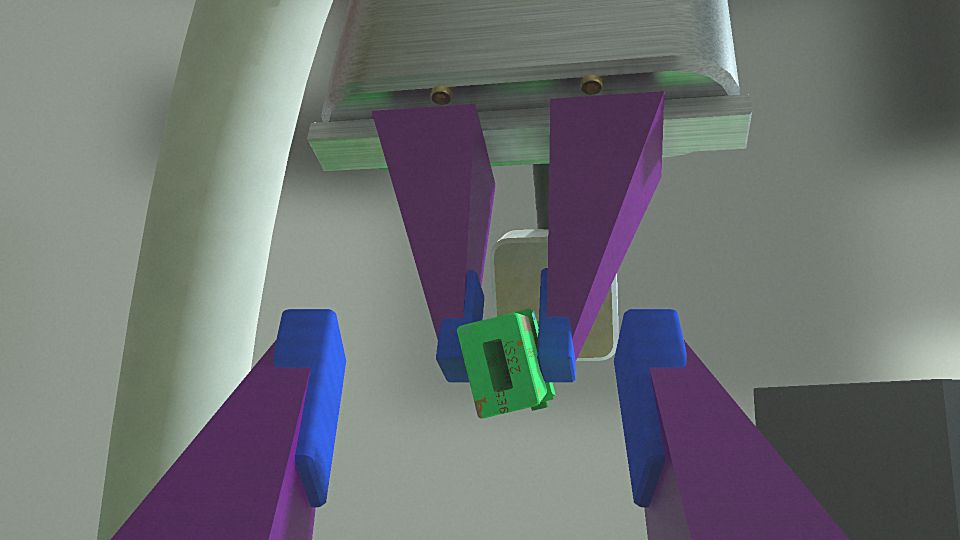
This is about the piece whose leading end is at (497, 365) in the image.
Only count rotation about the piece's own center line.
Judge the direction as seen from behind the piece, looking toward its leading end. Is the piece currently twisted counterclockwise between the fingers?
No
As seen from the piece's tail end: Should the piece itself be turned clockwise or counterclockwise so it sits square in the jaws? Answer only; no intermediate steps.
Counterclockwise
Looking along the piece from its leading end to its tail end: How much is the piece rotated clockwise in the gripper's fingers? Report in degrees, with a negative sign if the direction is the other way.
-13
